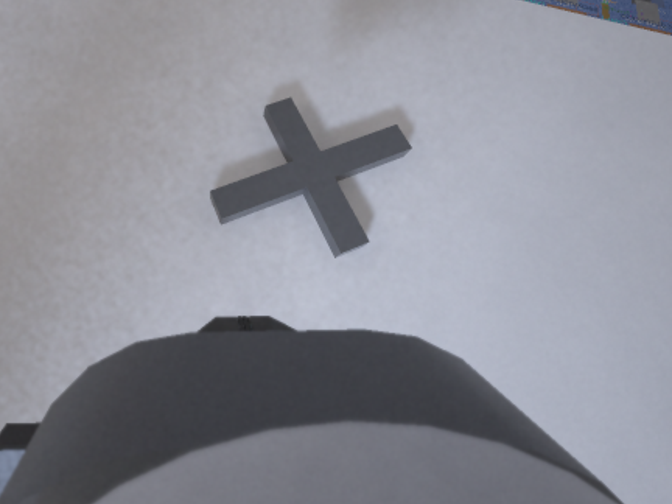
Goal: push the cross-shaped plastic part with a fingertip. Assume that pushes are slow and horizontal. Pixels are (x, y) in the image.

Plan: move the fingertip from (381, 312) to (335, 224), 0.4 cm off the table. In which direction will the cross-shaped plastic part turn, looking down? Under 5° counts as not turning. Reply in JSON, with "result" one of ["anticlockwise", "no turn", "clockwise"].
{"result": "no turn"}

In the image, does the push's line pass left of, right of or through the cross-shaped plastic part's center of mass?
Through it

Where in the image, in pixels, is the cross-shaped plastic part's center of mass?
(311, 172)

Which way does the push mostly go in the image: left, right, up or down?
up
